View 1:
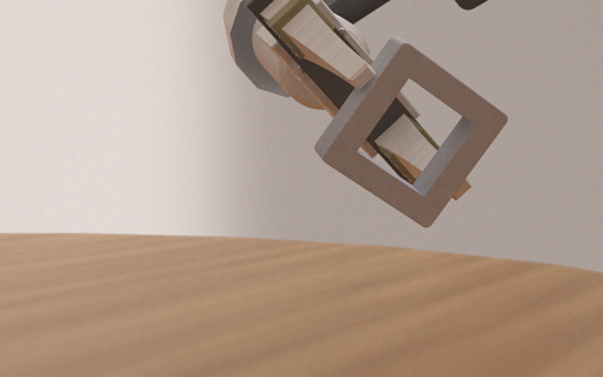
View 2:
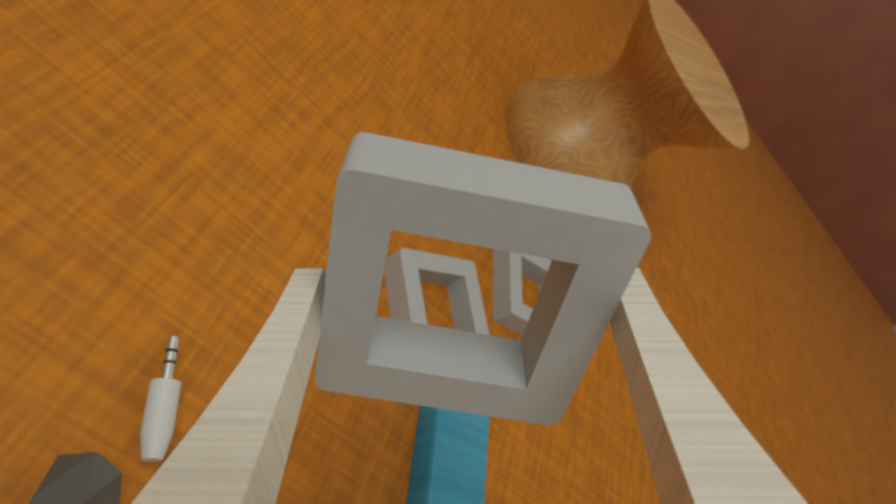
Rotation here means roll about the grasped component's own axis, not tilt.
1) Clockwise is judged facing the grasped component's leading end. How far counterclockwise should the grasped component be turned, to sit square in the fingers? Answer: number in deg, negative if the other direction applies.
-13
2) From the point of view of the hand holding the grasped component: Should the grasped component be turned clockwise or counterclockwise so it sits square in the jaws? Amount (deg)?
counterclockwise, 13°
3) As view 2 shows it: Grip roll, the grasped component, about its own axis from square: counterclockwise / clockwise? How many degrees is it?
clockwise, 13°
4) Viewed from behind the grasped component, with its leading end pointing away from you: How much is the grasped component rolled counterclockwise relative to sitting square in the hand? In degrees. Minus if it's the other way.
-13
